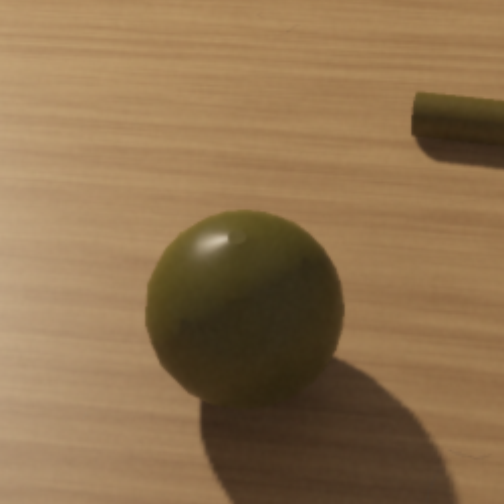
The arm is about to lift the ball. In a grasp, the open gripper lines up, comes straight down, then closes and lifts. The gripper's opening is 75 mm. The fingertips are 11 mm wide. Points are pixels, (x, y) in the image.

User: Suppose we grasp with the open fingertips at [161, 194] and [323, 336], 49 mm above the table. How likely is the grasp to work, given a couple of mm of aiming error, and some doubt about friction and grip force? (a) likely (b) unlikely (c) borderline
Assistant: b
